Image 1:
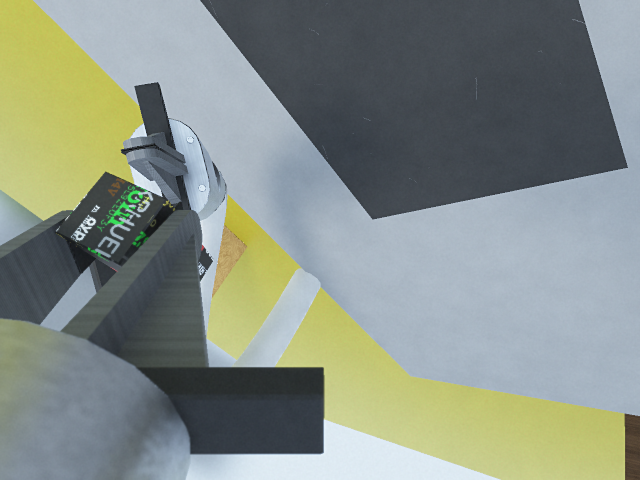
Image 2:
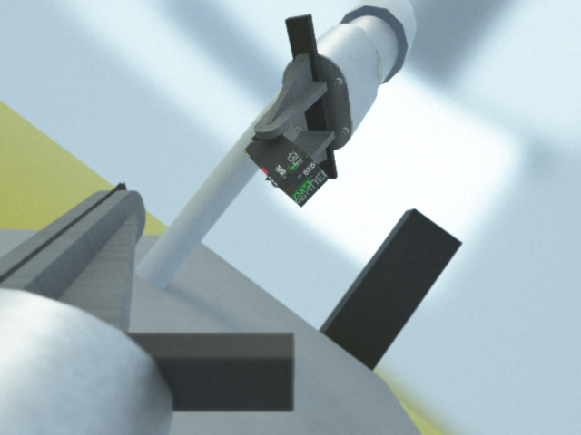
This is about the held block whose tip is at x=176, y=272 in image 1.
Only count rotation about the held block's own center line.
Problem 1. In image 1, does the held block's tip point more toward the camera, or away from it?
Away

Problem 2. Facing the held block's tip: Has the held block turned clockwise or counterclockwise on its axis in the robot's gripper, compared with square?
Counterclockwise

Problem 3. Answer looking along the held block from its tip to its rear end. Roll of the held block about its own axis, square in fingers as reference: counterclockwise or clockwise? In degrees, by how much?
25° counterclockwise
